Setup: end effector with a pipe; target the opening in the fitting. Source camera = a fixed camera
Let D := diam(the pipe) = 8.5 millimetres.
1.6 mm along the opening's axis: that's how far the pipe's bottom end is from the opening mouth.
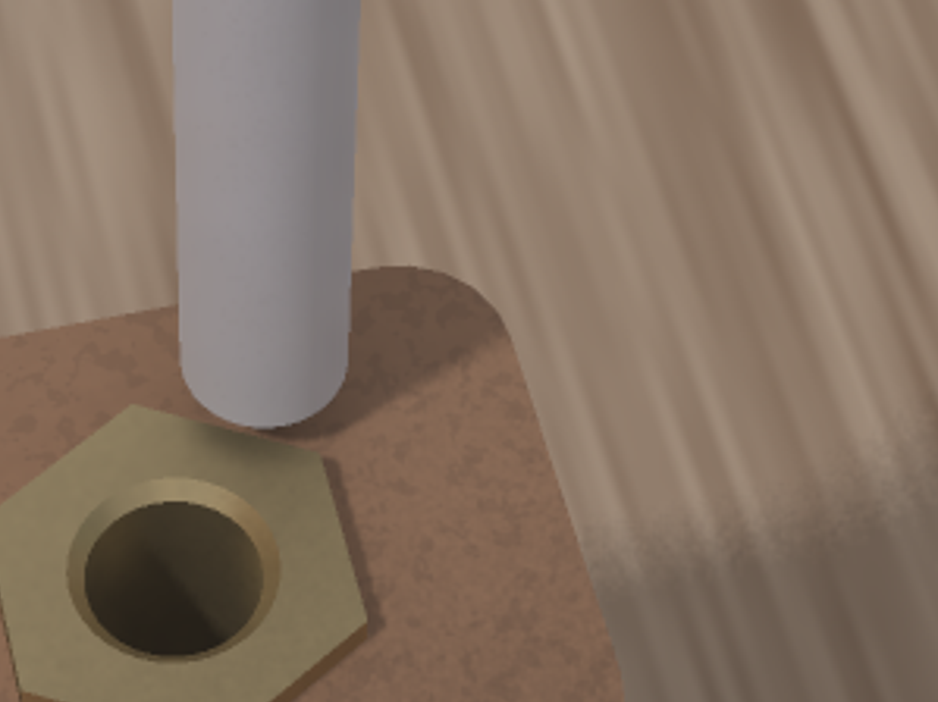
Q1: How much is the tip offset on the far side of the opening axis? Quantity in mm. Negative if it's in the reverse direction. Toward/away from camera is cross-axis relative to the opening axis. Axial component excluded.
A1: 11.4

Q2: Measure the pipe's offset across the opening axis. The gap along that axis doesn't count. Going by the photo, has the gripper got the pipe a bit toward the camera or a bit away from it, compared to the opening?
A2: A bit away from the camera, 11.4 mm.

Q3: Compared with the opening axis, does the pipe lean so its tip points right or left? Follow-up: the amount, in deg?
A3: 0°

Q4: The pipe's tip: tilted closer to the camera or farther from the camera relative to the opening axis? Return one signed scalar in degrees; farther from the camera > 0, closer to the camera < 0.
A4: 1

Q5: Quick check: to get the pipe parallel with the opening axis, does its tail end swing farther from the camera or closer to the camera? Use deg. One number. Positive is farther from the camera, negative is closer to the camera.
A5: 1

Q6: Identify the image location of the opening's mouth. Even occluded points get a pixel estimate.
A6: (173, 568)

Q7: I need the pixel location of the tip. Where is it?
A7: (264, 356)

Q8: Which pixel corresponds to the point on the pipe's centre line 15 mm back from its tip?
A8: (265, 182)

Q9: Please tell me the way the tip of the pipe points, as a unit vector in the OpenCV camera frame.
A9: [-0.01, 0.64, 0.77]

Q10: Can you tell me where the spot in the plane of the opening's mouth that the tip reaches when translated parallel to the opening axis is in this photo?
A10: (263, 373)
